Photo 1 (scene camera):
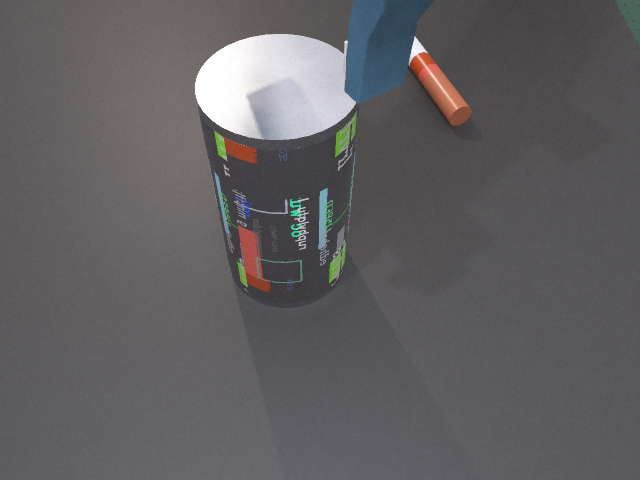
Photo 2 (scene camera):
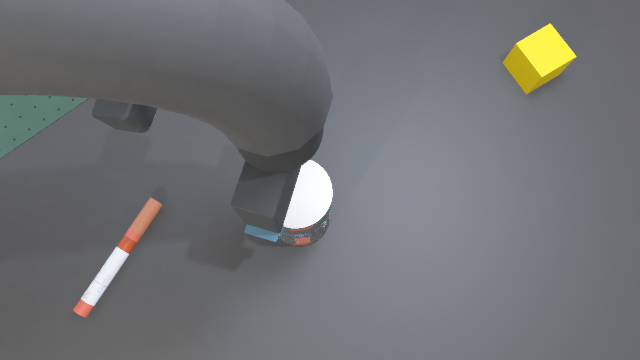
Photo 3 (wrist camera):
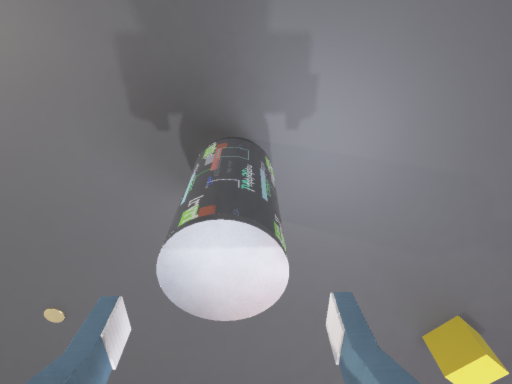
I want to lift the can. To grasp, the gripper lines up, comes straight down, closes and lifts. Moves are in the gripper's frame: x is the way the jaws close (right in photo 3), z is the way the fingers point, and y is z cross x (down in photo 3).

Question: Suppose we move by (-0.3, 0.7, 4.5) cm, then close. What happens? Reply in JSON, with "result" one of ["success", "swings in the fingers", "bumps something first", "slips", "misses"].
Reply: {"result": "success"}
